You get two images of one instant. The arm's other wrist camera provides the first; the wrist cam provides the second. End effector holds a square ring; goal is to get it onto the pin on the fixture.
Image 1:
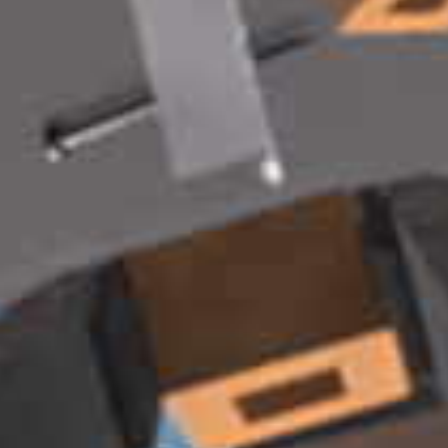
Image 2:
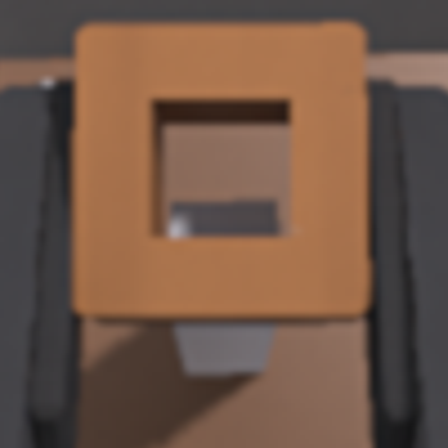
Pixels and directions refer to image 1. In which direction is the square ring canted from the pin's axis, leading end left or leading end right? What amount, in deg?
2° left

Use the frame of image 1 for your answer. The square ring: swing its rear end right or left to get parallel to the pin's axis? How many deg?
2° left

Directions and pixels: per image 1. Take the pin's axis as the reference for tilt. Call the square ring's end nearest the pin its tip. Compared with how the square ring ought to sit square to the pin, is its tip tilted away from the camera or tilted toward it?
Away from the camera

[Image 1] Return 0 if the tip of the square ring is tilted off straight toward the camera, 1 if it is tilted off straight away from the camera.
1

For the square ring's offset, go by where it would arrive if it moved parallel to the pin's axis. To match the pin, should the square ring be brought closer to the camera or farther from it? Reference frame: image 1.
Closer

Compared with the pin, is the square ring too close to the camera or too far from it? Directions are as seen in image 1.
Too far
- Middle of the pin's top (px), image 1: (230, 181)
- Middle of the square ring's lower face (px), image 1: (250, 257)
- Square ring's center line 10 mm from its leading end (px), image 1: (284, 376)
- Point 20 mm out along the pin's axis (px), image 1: (293, 429)
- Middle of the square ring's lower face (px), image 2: (226, 189)
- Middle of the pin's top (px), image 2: (224, 255)
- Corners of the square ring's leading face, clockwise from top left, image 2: (94, 58), (358, 57), (362, 323), (92, 324)
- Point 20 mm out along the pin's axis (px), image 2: (224, 209)
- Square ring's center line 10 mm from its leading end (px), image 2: (221, 171)
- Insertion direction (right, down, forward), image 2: [0.00, 0.23, 0.97]
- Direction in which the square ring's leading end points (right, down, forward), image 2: [0.03, 0.18, 0.98]
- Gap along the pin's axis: 5.2 mm
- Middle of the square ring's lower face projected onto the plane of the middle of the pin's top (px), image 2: (226, 201)
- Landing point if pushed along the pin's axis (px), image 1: (235, 196)

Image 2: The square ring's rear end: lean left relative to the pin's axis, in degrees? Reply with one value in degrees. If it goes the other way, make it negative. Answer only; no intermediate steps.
2
